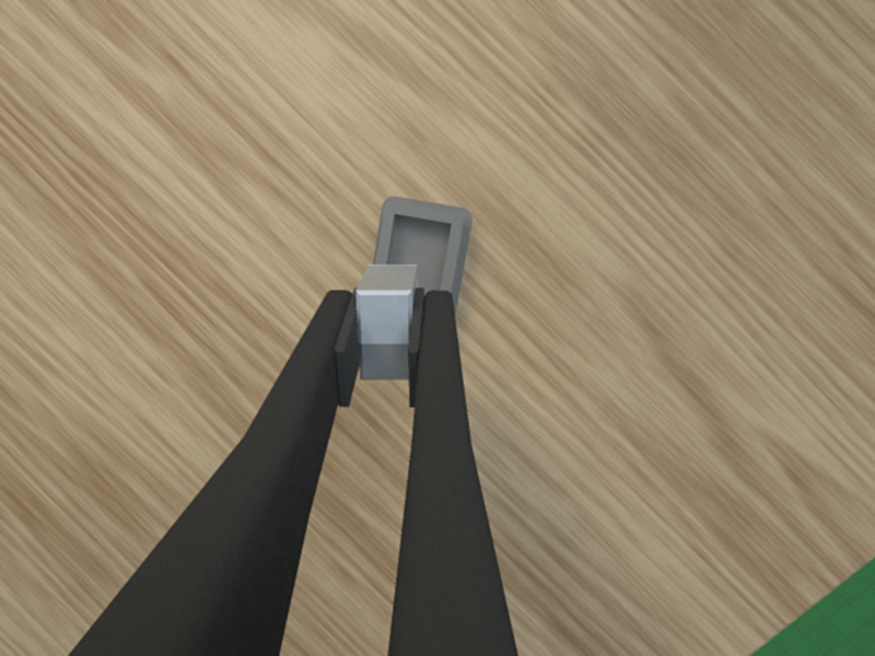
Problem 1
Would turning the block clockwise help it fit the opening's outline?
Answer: Yes.
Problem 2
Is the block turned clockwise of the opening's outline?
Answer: No.
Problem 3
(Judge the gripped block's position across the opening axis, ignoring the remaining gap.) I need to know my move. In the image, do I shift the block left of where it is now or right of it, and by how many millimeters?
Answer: Right of it, 2.1 mm
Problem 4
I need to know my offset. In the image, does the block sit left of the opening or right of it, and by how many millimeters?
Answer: Left of it, 2.1 mm
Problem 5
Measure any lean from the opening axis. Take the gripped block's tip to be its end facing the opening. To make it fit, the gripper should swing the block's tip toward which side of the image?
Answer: Right
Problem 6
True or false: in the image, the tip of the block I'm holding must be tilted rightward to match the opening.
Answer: True
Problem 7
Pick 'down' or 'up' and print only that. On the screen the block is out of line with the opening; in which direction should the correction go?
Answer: up
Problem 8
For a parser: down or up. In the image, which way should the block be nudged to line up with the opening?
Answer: up
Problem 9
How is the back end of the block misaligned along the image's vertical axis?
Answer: Tilted down
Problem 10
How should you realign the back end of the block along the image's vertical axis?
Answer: Tilt it up
